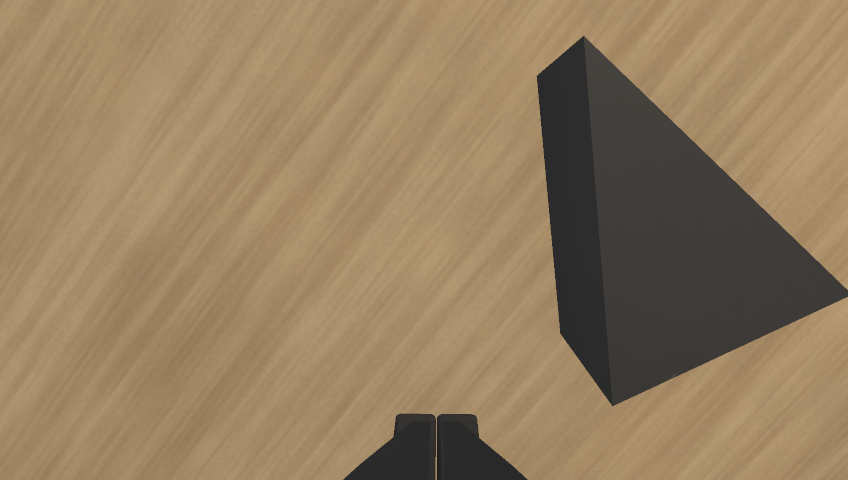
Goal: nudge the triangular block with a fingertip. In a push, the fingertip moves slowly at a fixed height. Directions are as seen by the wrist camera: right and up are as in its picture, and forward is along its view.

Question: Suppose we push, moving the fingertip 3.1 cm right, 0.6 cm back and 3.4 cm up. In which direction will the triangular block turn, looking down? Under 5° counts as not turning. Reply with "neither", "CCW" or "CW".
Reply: CCW

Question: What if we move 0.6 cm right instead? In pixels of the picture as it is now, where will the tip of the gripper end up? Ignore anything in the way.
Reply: (468, 433)
